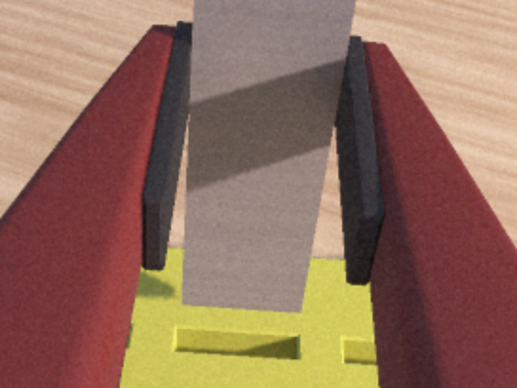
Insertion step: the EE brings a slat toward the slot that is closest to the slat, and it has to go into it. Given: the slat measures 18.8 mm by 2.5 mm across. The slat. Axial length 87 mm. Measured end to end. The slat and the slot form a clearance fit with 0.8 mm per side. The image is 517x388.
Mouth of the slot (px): (237, 342)
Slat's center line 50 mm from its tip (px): (268, 54)
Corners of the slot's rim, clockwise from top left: (177, 326), (297, 335), (298, 357), (174, 349)
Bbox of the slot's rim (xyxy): [174, 326, 298, 357]
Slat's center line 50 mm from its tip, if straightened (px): (268, 53)
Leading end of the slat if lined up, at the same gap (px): (241, 300)
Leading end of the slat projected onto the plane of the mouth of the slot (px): (236, 344)
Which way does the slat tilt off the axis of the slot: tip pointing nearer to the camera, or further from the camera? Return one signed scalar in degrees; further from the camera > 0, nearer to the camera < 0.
0
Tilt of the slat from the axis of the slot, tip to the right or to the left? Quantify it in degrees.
0 deg
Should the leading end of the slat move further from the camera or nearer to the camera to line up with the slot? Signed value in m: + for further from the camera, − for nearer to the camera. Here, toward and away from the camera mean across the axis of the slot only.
0.0005
